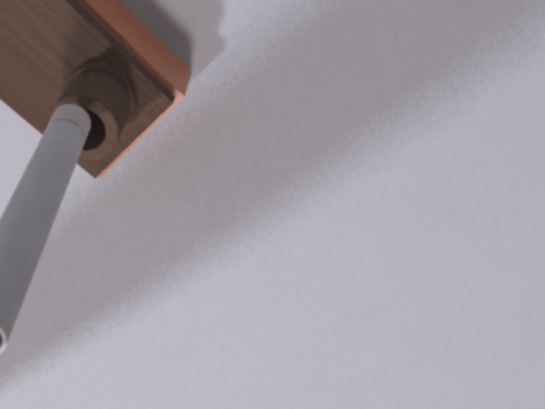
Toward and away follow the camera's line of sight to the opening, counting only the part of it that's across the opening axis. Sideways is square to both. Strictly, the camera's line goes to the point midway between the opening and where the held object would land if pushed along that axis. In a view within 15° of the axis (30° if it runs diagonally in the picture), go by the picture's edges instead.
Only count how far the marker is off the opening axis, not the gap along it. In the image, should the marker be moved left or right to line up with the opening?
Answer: Right
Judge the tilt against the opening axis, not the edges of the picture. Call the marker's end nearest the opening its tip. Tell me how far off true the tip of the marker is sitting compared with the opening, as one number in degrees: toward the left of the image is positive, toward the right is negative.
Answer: 4°
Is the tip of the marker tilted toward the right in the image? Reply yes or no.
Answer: no
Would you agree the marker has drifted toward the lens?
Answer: Yes
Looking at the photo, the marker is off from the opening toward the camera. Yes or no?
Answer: Yes
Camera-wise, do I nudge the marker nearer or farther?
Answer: farther
